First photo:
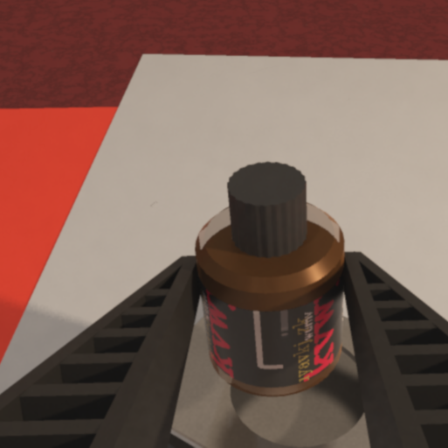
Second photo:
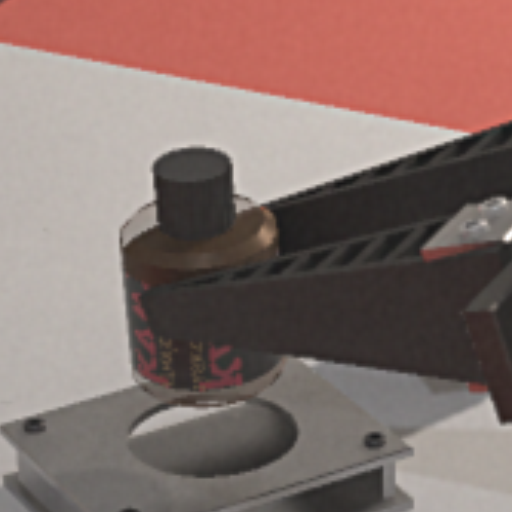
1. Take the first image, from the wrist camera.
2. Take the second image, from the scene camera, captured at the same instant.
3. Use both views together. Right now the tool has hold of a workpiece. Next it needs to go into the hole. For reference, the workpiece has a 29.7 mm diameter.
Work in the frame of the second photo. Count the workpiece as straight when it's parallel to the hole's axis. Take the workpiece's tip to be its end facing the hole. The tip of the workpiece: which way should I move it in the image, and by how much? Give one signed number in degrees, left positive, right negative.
1.7°
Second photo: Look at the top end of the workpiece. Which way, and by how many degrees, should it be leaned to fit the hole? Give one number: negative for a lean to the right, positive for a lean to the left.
-1.7°
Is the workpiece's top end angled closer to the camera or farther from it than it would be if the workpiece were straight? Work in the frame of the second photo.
It's angled closer to the camera.
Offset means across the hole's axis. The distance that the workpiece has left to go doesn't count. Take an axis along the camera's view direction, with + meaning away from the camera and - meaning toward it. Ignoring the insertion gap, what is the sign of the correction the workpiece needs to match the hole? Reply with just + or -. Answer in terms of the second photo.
+
